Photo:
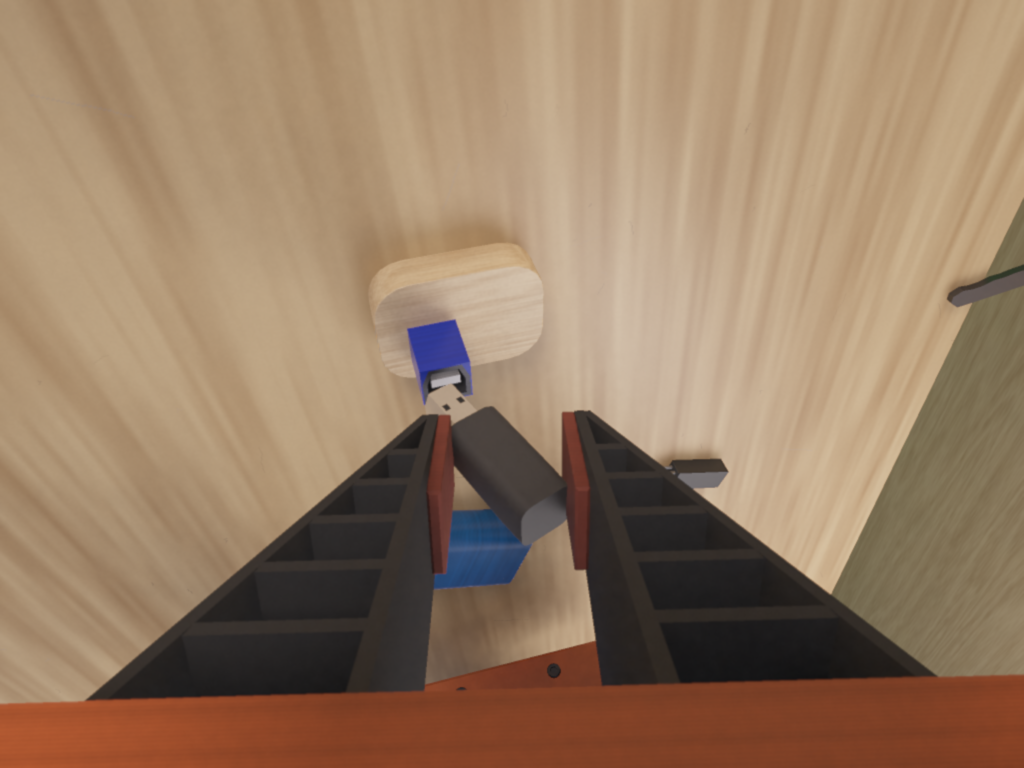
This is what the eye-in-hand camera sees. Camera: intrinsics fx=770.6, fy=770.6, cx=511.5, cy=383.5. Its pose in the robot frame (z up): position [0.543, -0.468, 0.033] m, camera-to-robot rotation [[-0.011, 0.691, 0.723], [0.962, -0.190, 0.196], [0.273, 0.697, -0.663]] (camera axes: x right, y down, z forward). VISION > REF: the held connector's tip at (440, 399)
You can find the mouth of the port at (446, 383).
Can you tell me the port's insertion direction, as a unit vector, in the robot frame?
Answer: [0.00, 0.00, -1.00]
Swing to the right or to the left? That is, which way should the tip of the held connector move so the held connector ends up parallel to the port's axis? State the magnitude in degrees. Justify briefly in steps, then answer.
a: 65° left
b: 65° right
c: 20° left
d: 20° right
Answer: Tip at (440, 399)
30 mm back along its center line: (522, 489)
If it were straight, that would be at (473, 511)
The difference has a component of 53.5 px to the right
At about 5.21 px/mm, that's 53.5 / 5.21 = 10.3 mm
Its tail end leans asin(10.3 / 30) = 20° that way, so its tip points to the left
Answer: d
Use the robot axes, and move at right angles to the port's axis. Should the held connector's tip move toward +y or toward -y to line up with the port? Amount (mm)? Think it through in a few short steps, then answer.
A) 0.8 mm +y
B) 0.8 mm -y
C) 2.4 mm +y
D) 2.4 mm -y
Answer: Move to the right ≈ 2.3 mm, along [-0.15, 0.99, 0.00]
Move further from the camera ≈ 0.6 mm, along [0.99, 0.15, 0.00]
y: 2.3 × 0.99 + 0.6 × 0.15 = 2.4 mm
Answer: C
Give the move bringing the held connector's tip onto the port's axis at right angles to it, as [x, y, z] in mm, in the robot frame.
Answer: [0.2, 2.4, 0.0]
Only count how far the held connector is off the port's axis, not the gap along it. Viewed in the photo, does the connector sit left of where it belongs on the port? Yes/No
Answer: Yes
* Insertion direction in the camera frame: [-0.27, -0.70, 0.66]
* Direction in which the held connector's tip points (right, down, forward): [-0.59, -0.57, 0.57]
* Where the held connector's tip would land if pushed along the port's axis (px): (436, 385)
